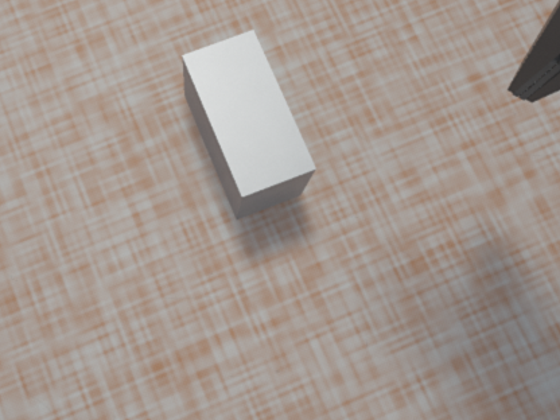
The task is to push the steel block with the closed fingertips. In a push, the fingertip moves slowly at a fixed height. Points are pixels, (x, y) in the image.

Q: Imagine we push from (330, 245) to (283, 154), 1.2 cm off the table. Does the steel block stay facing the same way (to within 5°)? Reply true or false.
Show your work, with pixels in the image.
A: In the image, it goes mostly up.
The center of mass is at (244, 129). Projected to the push's height, it's at (243, 133).
The push's line passes right of the center of mass.
Pushing up, right of the center of mass, turns it counterclockwise.
Answer: false
